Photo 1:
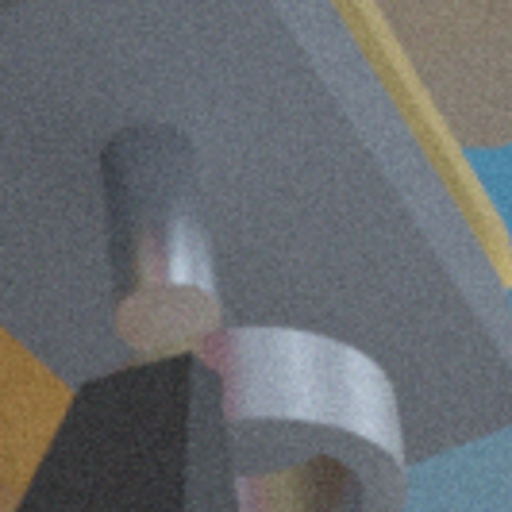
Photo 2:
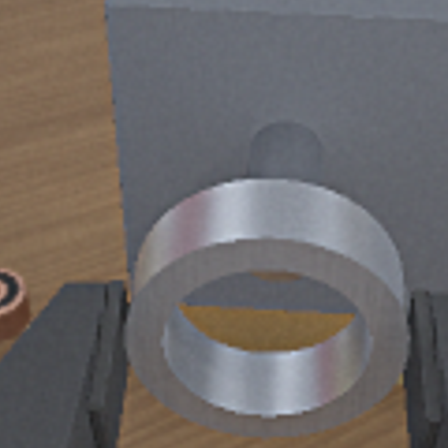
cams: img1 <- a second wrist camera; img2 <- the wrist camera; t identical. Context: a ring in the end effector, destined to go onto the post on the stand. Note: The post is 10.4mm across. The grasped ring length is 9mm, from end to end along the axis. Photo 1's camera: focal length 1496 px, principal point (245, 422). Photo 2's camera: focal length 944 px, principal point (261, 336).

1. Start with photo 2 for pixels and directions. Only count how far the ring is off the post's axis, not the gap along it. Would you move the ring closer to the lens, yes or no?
No
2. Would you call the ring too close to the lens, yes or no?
Yes
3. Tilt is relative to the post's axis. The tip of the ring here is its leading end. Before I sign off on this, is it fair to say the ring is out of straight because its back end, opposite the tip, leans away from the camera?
Yes
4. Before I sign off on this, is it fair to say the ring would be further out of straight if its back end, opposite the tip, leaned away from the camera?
Yes
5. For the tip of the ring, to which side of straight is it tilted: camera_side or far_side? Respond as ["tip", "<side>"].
["tip", "camera_side"]
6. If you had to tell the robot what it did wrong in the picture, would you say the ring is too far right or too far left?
I'd say it's too far left.
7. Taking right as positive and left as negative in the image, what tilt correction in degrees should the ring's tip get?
2°
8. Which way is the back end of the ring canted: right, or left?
It's canted right.
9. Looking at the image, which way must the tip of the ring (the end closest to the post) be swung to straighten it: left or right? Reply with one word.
right
